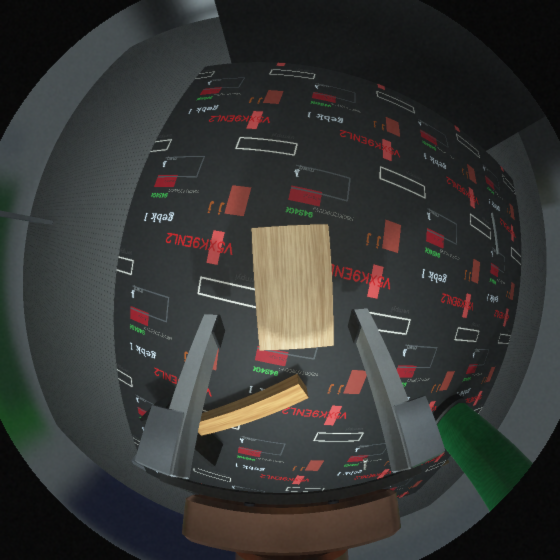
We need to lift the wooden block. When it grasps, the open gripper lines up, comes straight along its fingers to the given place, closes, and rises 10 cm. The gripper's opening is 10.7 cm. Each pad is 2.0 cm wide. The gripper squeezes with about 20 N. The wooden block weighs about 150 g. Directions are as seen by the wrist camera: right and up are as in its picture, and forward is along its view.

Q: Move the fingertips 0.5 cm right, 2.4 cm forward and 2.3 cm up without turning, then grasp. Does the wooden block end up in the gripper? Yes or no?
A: Yes

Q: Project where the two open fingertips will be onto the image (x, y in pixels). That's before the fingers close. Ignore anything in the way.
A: [234, 293] and [346, 289]

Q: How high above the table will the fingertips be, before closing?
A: 1.5 cm

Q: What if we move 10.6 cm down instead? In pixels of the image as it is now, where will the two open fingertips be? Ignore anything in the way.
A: [232, 420] and [338, 417]

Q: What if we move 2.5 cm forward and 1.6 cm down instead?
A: [230, 333] and [340, 329]

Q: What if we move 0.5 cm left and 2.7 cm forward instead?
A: [225, 316] and [334, 312]

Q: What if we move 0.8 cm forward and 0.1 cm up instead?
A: [225, 319] and [346, 314]

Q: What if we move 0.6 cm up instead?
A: [222, 316] and [349, 311]

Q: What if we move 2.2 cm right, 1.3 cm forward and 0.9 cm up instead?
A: [250, 310] and [366, 304]
